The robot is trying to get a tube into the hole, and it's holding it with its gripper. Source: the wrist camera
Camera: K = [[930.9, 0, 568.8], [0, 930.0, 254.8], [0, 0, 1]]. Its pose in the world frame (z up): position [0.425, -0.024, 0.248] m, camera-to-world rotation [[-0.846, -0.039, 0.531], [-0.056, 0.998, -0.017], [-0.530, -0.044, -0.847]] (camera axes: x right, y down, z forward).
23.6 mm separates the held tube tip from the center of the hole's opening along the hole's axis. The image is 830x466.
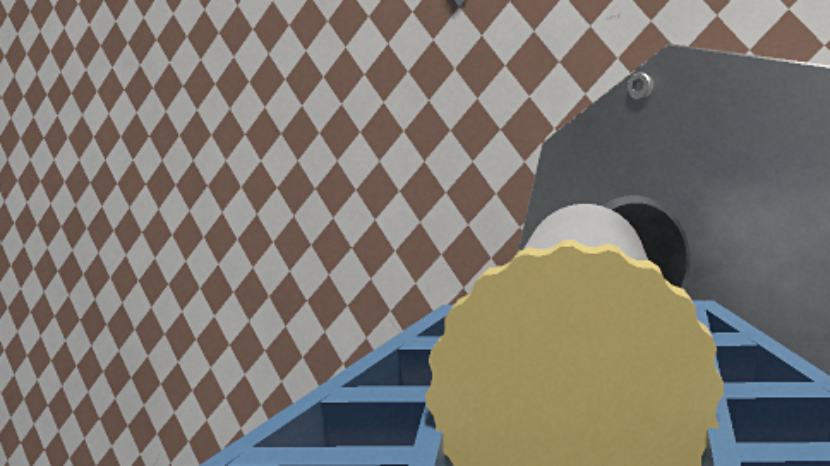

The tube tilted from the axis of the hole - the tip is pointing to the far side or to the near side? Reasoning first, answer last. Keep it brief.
Tip at (584, 262)
50 mm back along its center line: (581, 308)
If it were straight, that would be at (424, 251)
The difference has a component of 131.6 px to the near side
At about 5.15 px/mm, that's 131.6 / 5.15 = 25.6 mm
Its tail end leans asin(25.6 / 50) = 31° that way, so its tip points to the far side
Answer: Far side
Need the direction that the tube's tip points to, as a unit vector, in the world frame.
[0.51, -0.15, -0.85]
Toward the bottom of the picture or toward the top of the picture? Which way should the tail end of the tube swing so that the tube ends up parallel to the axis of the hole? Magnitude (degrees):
Up, 8 degrees
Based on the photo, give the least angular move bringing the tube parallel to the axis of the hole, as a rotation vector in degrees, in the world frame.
[9, 31, 0]
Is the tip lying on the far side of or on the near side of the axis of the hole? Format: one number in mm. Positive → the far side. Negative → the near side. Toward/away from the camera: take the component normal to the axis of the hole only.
-2.2
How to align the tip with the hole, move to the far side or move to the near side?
Far side
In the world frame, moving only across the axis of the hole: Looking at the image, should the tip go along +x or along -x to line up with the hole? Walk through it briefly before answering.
Move toward the bottom of the picture ≈ -1.2 mm, along [0.02, 1.00, 0.00]
Move to the far side ≈ 2.2 mm, along [1.00, -0.02, 0.00]
x: -1.2 × 0.02 + 2.2 × 1.0 = 2.2 mm
Answer: +x
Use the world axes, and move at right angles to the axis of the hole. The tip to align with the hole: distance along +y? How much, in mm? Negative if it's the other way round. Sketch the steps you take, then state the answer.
Move toward the bottom of the picture ≈ -1.2 mm, along [0.02, 1.00, 0.00]
Move to the far side ≈ 2.2 mm, along [1.00, -0.02, 0.00]
y: -1.2 × 1.0 + 2.2 × -0.02 = -1.2 mm
Answer: -1.2
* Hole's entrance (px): (630, 260)
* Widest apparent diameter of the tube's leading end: 107 px
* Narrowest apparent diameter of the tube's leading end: 105 px
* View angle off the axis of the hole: 28 degrees
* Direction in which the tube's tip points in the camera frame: [0.03, -0.13, 0.99]
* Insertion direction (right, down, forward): [0.53, 0.04, 0.85]
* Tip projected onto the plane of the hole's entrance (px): (638, 266)
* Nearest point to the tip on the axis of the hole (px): (576, 256)
